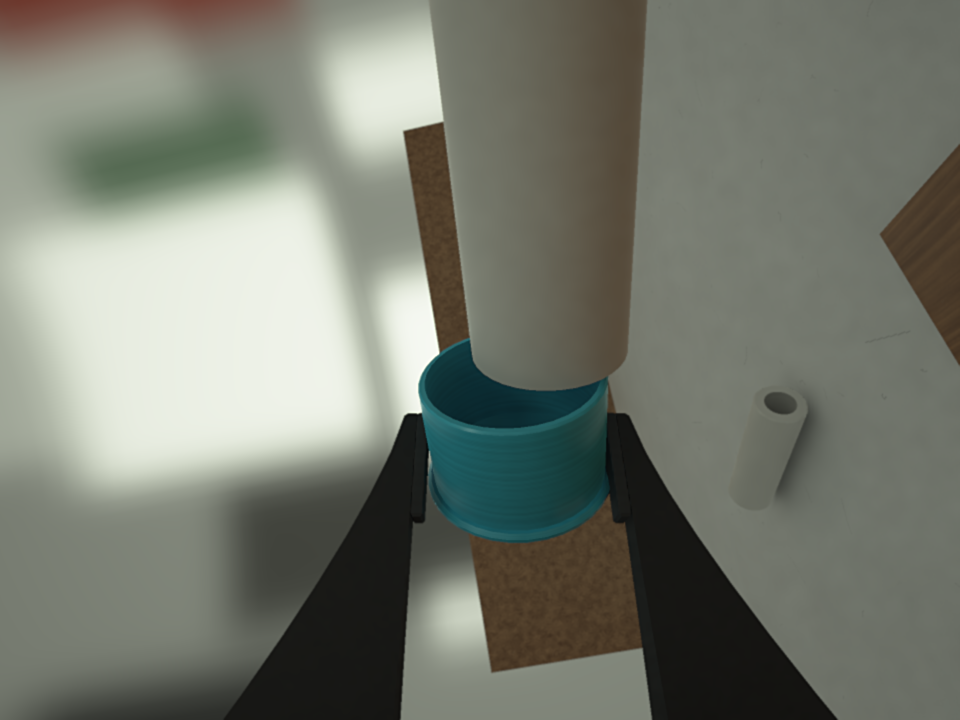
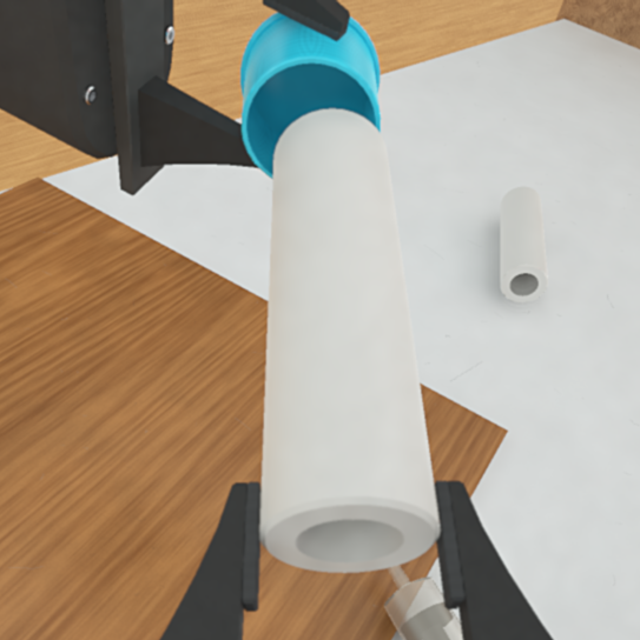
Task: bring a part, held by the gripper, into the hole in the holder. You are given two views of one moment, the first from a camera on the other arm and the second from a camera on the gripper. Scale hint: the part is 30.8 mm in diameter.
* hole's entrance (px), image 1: (511,373)
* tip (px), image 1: (548,346)
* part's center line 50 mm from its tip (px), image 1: (538,61)
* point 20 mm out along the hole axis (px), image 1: (503,275)
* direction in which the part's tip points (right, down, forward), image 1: [0.10, 0.85, 0.51]
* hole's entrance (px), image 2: (311,130)
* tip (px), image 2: (330,164)
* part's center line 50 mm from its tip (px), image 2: (337,296)
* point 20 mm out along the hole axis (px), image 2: (312,177)
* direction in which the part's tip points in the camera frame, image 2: [-0.01, -0.83, 0.56]
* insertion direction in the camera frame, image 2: [-0.01, -0.83, 0.56]
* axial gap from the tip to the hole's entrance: 1 mm
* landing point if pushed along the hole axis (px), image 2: (330,162)
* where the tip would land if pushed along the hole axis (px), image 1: (548,351)
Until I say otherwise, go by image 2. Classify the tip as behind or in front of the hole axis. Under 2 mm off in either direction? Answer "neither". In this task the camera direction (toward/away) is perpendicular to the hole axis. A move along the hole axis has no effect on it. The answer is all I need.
behind
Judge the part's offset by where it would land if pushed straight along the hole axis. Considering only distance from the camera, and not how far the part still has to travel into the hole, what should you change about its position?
Move it closer to the camera
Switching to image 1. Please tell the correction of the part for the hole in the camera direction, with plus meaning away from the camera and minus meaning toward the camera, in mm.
-7 mm
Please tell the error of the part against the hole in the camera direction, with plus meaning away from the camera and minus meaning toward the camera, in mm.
+7 mm
